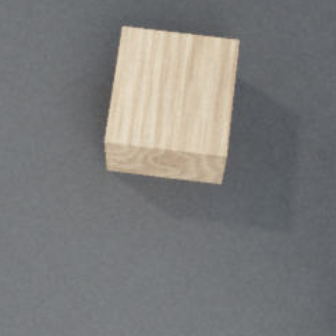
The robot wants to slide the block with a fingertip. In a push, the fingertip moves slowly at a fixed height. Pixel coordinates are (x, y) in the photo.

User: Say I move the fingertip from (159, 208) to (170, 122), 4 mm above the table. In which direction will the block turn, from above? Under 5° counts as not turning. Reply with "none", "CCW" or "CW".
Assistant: none
